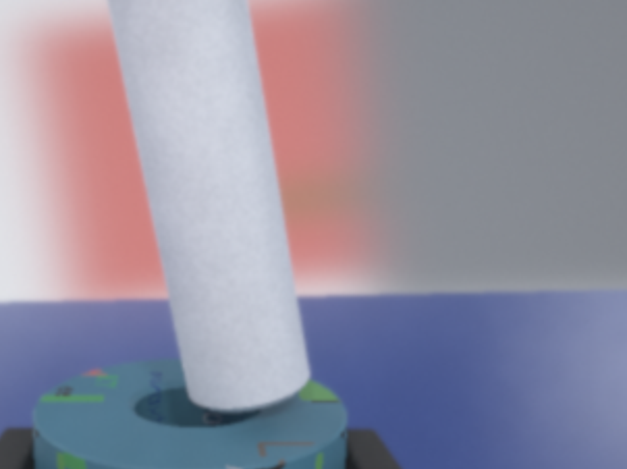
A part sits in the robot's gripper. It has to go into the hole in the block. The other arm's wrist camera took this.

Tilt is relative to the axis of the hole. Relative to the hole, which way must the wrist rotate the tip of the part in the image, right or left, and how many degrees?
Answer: Left, 11.2 degrees
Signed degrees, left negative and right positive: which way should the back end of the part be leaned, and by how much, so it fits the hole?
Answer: +11.2°
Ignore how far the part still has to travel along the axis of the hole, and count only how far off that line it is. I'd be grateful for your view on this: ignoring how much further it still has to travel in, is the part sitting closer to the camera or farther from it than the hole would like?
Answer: closer
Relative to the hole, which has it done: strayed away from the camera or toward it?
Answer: toward
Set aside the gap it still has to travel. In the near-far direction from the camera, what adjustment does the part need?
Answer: Move it farther from the camera.
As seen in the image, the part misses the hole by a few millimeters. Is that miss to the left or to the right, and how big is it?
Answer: To the right, 8.5 mm
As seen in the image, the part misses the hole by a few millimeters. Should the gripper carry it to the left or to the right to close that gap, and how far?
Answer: To the left, 8.5 mm
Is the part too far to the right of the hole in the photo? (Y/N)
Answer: Y
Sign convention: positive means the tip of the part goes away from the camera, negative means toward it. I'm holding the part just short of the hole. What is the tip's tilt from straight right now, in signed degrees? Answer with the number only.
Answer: 1.7
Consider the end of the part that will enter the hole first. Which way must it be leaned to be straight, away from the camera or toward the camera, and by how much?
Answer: Toward the camera, 1.7°
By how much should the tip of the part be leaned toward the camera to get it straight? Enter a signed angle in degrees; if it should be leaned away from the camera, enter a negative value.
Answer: 1.7°
